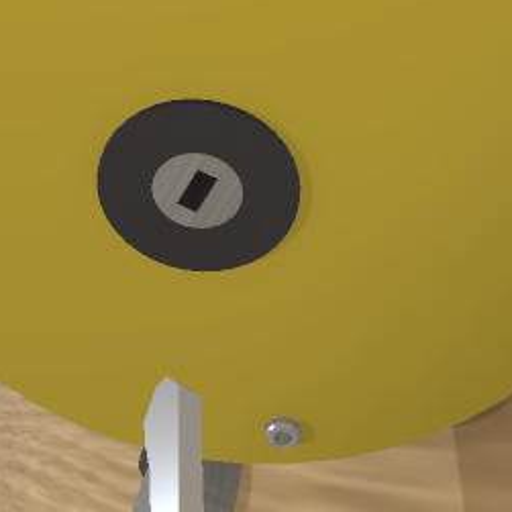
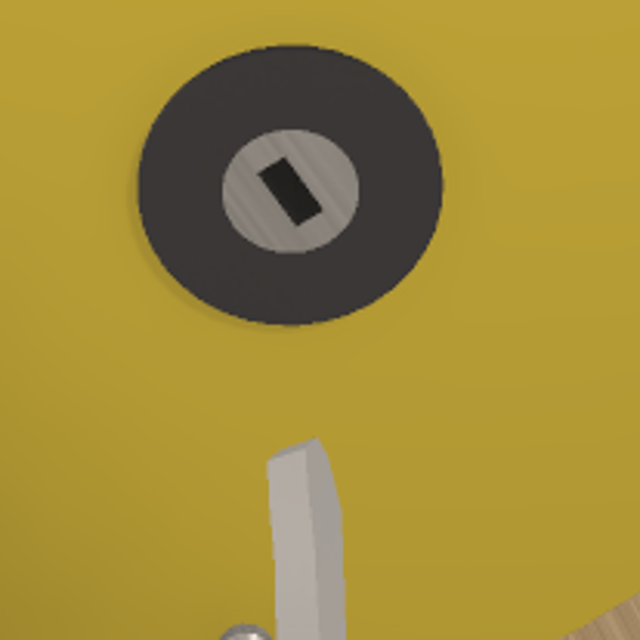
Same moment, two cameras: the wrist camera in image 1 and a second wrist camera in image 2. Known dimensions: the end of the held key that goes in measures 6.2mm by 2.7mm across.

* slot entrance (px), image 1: (197, 191)
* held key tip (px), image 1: (172, 387)
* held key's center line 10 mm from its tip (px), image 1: (171, 465)
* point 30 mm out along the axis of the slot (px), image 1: (169, 356)
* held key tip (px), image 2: (304, 453)
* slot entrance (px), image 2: (290, 191)
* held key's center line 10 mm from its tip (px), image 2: (305, 570)
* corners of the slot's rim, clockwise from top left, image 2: (256, 173), (284, 156), (324, 210), (296, 227)
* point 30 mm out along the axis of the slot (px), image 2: (299, 394)
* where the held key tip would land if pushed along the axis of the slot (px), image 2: (292, 203)
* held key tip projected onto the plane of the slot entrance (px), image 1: (203, 187)

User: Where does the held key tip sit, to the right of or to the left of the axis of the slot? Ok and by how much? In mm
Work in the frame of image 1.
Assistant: 0.8 mm right

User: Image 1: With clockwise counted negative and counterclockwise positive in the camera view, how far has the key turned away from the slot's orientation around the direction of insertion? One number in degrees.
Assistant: -9°

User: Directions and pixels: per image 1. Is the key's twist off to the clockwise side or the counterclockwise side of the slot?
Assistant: clockwise

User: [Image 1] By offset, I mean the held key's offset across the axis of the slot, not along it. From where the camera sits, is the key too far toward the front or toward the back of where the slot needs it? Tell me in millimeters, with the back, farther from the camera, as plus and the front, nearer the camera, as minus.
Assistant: -0.9 mm

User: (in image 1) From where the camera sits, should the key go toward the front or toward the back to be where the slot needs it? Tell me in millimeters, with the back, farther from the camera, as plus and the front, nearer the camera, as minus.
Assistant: +0.9 mm
